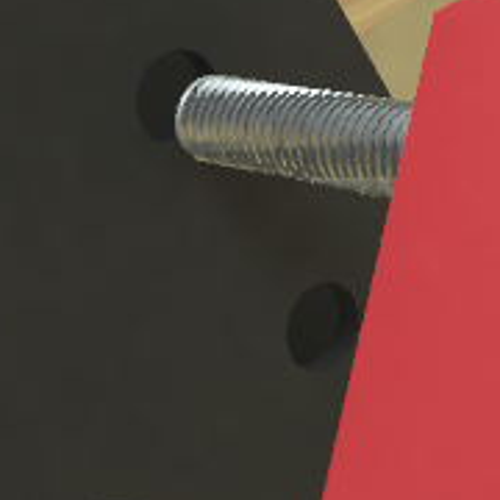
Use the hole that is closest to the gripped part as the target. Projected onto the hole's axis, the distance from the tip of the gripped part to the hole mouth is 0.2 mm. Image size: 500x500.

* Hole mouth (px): (178, 97)
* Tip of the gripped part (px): (210, 117)
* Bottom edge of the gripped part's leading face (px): (202, 160)
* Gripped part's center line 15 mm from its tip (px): (349, 141)
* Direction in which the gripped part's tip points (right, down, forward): [-0.71, -0.03, 0.70]
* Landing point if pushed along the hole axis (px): (208, 117)
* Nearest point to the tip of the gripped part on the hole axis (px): (179, 97)

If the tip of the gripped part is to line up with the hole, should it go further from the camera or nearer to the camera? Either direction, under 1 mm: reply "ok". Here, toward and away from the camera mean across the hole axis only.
Nearer

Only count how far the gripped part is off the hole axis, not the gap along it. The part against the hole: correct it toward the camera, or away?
toward the camera

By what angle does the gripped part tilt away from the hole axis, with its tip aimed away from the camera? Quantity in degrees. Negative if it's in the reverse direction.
0

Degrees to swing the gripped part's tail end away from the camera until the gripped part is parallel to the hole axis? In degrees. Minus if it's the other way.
0
